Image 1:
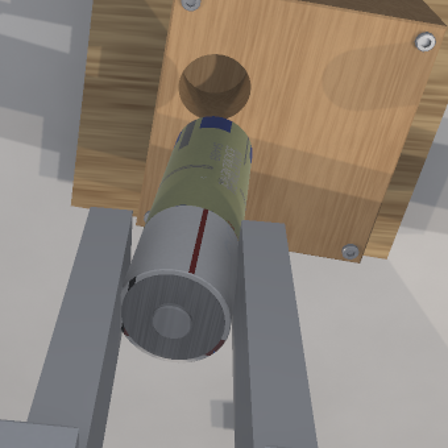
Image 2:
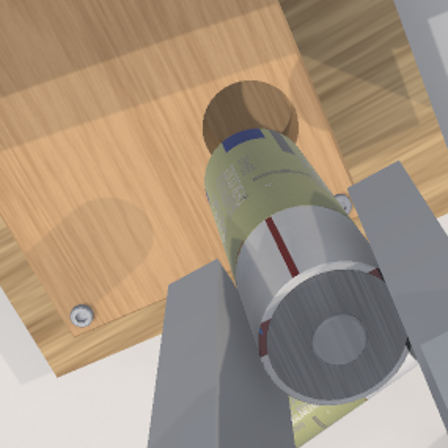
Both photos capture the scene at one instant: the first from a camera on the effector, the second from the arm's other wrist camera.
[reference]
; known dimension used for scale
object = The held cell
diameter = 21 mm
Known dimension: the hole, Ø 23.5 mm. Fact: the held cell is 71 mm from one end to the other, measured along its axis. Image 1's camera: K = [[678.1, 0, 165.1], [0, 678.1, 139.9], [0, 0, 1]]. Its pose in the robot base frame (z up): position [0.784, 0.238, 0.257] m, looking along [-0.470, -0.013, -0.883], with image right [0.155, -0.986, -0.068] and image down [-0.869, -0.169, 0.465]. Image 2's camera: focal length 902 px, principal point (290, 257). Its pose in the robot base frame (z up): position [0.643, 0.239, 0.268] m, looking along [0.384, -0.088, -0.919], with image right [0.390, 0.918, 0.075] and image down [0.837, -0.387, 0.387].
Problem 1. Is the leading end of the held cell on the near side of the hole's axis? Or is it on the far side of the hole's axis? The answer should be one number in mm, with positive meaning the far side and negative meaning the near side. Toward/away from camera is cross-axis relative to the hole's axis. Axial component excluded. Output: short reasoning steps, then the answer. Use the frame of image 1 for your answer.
Image 1: leading end at (213, 151), hole at (214, 88)
Image 2: leading end at (256, 179), hole at (250, 128)
Let g be the gap along the axis, d the offset away from image 1's camera, and s the offset to the right in image 1
s ≈ -0.1 mm
In image 1 it looks 17.1 mm out along the axis: 0.4 g + 0.92 d = 17.1
In image 2 it looks 10.1 mm out along the axis: 0.26 g - 0.86 d + 0.44 s = 10.1
Solving: g = 41.2 mm, d = 0.7 mm
Final answer: 0.7
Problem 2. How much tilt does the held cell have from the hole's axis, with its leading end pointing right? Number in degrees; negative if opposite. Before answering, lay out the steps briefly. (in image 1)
Leading end at (213, 151)
50 mm back along its center line: (187, 255)
If it were straight, that would be at (212, 267)
The difference has a component of 24.5 px left
At about 4.86 px/mm, that's 24.5 / 4.86 = 5.0 mm
Its back end leans asin(5.0 / 50) = 6° that way, so its leading end points right
Final answer: 6
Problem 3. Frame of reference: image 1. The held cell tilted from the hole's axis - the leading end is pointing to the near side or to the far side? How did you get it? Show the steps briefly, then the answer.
Leading end at (213, 151)
50 mm back along its center line: (187, 255)
If it were straight, that would be at (212, 267)
The difference has a component of 10.3 px to the near side
At about 3.9 px/mm, that's 10.3 / 3.9 = 2.6 mm
Its back end leans asin(2.6 / 50) = 3° that way, so its leading end points to the far side
Final answer: far side
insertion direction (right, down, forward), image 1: [0.07, -0.46, 0.88]
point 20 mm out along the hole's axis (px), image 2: (253, 151)
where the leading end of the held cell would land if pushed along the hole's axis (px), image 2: (249, 126)
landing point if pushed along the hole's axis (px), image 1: (214, 89)
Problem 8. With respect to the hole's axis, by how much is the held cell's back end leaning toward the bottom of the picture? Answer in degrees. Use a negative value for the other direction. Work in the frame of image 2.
-1
